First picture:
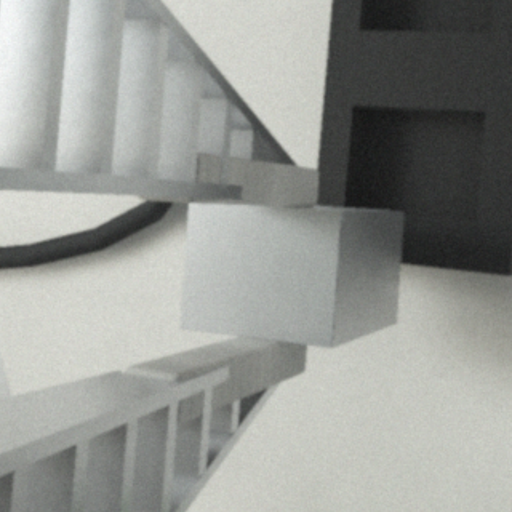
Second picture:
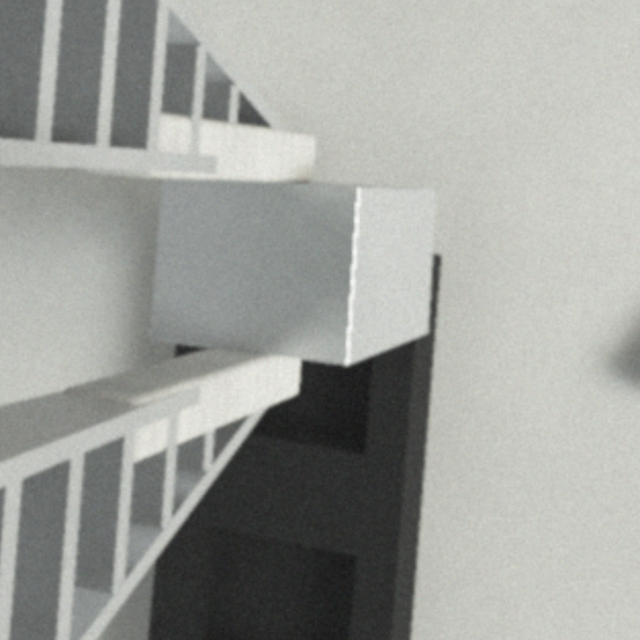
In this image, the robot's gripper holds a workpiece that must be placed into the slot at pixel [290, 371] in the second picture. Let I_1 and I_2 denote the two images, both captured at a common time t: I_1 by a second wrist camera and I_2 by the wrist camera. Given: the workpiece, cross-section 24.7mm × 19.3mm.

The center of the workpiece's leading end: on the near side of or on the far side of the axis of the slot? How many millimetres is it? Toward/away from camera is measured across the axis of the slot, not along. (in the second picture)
16 mm to the near side

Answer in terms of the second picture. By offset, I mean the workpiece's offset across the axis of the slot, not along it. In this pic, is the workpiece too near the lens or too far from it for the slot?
Too near

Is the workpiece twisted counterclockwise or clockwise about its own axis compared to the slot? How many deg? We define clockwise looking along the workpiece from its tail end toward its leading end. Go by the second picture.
1° counterclockwise

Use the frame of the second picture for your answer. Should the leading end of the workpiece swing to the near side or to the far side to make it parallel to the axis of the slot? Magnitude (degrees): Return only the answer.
0°

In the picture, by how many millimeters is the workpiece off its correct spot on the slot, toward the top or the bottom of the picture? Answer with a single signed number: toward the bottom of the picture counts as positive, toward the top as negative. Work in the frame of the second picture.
-14 mm

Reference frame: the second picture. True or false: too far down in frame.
False
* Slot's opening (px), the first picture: (412, 162)
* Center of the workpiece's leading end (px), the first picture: (334, 261)
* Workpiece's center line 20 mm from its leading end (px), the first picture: (288, 267)
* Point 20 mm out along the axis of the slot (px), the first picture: (378, 155)
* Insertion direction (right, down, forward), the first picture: [0.33, 0.08, 0.94]
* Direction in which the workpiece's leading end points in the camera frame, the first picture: [0.33, 0.08, 0.94]
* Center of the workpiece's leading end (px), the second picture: (347, 253)
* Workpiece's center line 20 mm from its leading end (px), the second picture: (290, 260)
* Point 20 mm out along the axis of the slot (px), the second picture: (229, 393)
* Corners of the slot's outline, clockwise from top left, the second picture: (219, 292), (376, 313), (365, 454), (206, 426)
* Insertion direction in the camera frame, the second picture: [0.33, 0.08, 0.94]
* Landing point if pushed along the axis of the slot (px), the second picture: (367, 250)
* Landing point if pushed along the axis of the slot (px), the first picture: (350, 259)
